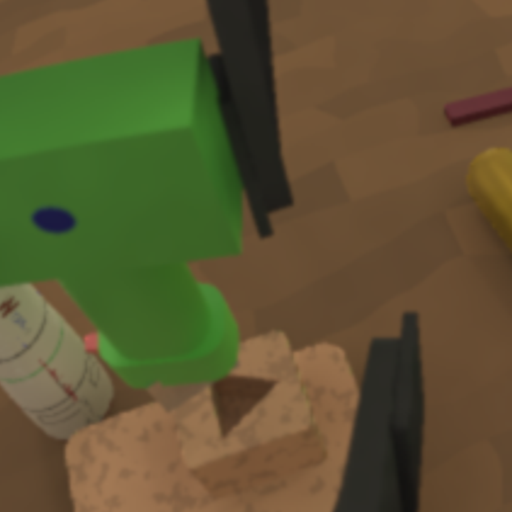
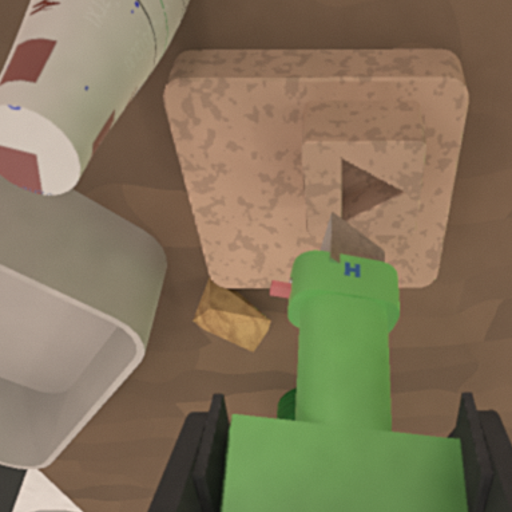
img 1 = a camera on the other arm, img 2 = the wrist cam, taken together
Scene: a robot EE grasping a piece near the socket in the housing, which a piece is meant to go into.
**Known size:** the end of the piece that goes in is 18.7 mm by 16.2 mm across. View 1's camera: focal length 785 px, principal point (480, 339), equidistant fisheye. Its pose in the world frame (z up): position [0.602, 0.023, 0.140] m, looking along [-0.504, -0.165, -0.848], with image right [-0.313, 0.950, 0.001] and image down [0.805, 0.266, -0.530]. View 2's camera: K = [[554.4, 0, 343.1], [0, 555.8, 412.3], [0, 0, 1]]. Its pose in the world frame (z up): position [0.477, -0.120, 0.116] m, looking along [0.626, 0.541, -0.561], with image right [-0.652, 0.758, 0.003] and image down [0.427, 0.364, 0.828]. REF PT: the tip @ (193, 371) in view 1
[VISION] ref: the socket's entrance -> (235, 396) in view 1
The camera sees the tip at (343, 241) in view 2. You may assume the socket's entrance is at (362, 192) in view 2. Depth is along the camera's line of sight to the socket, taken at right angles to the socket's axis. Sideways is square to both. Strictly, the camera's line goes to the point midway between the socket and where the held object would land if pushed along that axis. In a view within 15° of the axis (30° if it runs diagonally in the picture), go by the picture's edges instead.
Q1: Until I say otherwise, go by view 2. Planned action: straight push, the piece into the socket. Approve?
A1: Not yet. Swing the piece's back end 8° towards the camera, pivoting on its tip. Twist it 15° counterclockwise, as seen from its back end. Shift the piece 5.1 mm right and 1.6 mm towards the camera. Then slide it straight in.
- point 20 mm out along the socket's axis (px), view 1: (210, 351)
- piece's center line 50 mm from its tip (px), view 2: (343, 419)
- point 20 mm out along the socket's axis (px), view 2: (364, 241)
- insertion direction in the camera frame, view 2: [0.00, -0.83, 0.56]
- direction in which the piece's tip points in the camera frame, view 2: [0.00, -0.89, 0.45]
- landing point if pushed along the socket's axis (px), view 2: (343, 198)
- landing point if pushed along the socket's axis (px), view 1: (216, 409)
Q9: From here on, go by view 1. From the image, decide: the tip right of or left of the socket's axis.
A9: left
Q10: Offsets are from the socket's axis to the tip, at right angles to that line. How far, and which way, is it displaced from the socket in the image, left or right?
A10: 5.3 mm left
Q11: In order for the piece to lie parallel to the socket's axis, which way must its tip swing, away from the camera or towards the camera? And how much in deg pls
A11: towards, 7°
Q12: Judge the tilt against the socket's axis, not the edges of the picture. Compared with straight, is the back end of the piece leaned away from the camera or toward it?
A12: Toward the camera
